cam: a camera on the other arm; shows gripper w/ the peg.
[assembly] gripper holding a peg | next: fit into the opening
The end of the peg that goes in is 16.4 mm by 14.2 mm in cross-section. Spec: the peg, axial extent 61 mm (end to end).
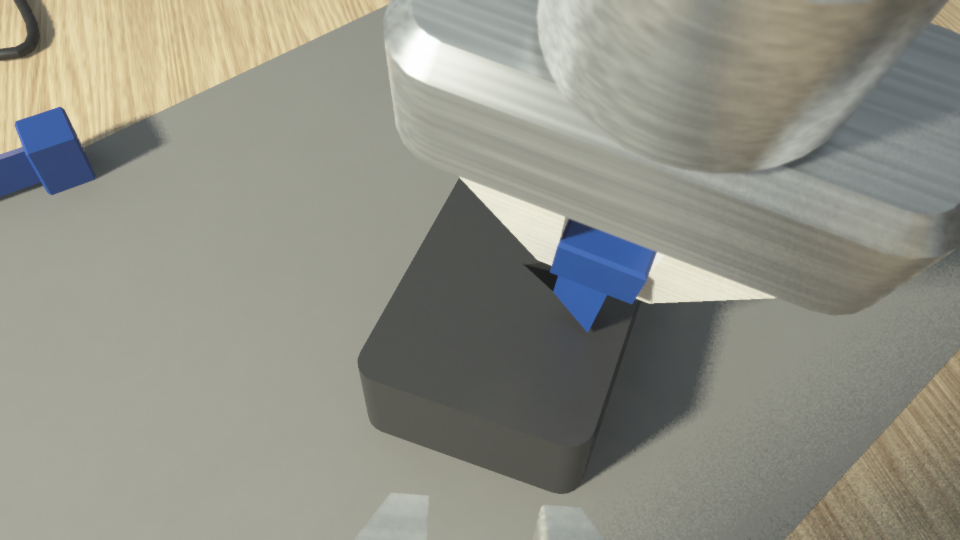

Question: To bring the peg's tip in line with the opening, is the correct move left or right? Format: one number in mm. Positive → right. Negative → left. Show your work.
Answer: Lower end at [581, 304], opening at [558, 273]
Gap along the axis ≈ 3.4 mm
Pushed straight in, it lands at [580, 311]
Its miss has a component of 26.8 px right
Scale that way ≈ 3.19 px/mm
Offset = 26.8 / 3.19 = 8.4 mm
=> -8.4
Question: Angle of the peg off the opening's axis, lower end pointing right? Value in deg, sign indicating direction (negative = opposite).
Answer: -4
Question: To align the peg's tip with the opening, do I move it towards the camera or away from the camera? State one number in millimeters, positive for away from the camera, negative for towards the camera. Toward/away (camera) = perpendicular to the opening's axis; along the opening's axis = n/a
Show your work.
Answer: Lower end at [581, 304], opening at [558, 273]
Gap along the axis ≈ 3.4 mm
Pushed straight in, it lands at [580, 311]
Its miss has a component of 33.7 px towards the camera
Scale that way ≈ 2.49 px/mm
Offset = 33.7 / 2.49 = 13.5 mm
=> 13.5
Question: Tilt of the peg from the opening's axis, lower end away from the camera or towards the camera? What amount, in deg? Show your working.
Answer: If it were straight, the peg would be seen about 37° from end-on
It's seen about 20° from end-on
Its top leans 37 - 20 = 17° towards the camera, so its lower end points away from the camera
=> 17° away
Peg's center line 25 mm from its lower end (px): [594, 275]
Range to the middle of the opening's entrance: 26.6 cm
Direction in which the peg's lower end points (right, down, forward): [-0.02, 0.36, 0.93]
